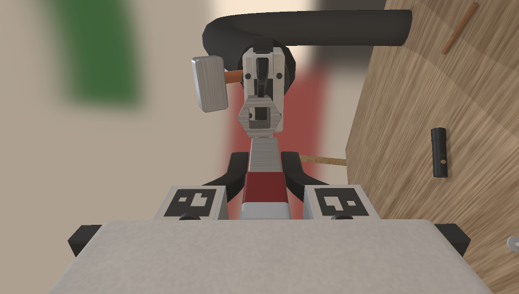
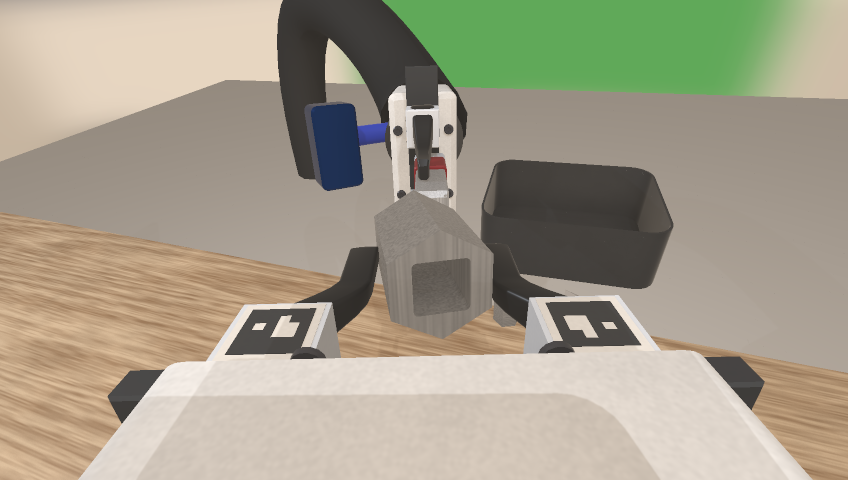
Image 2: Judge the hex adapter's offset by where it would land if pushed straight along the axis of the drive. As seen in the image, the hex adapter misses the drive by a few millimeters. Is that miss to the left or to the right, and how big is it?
To the left, 5.7 mm

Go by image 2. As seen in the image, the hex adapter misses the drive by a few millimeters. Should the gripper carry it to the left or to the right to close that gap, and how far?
To the right, 5.7 mm

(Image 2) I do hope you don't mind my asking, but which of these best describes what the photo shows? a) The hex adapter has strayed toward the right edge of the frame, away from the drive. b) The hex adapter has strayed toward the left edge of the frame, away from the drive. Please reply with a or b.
b

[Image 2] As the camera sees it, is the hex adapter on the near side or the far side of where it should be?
the near side

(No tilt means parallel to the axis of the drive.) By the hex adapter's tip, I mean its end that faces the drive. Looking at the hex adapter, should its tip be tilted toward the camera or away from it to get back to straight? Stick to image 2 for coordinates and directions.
toward

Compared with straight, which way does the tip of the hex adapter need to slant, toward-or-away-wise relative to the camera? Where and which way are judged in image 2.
Toward the camera

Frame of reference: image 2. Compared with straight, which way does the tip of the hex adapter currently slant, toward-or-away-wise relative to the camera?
Away from the camera

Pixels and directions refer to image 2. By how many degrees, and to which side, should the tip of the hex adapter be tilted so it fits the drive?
11° to the right

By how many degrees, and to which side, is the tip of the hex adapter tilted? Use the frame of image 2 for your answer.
11° to the left

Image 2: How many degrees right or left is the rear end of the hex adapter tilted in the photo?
11° right.
